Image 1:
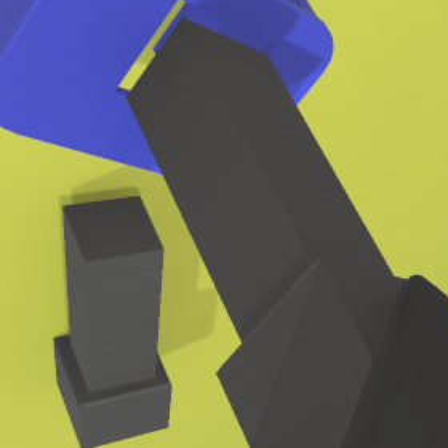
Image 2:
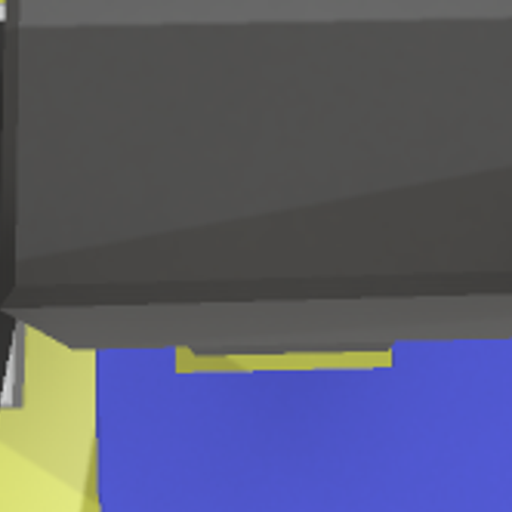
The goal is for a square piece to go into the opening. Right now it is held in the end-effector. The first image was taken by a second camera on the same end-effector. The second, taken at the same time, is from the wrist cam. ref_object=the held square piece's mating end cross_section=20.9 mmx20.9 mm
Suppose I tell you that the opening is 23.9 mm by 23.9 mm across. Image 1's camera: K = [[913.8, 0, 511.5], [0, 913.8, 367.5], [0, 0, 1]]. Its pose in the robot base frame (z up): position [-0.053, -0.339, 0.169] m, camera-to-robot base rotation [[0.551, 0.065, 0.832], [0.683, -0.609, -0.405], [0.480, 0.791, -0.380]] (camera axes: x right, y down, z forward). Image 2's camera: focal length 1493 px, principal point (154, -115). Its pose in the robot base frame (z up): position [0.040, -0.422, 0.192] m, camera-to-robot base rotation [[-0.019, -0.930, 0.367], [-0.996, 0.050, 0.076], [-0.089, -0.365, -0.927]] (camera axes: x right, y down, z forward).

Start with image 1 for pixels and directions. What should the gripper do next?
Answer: It's lined up and straight, so slide it straight in.
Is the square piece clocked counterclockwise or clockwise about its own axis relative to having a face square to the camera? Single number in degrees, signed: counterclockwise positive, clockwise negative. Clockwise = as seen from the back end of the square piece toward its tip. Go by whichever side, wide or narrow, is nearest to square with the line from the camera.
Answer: 36
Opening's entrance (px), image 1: (197, 67)
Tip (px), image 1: (198, 75)
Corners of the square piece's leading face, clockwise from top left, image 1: (182, 16), (267, 55), (212, 127), (125, 97)
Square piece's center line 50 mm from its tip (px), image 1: (294, 258)
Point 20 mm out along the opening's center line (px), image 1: (233, 135)
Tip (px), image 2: (286, 255)
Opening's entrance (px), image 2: (278, 258)
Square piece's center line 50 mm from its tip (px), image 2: (282, 170)
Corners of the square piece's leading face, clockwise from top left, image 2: (190, 165), (374, 158), (388, 351), (195, 356)
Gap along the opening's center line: 1 mm
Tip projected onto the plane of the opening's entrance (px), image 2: (286, 257)
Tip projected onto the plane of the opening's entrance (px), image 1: (195, 70)
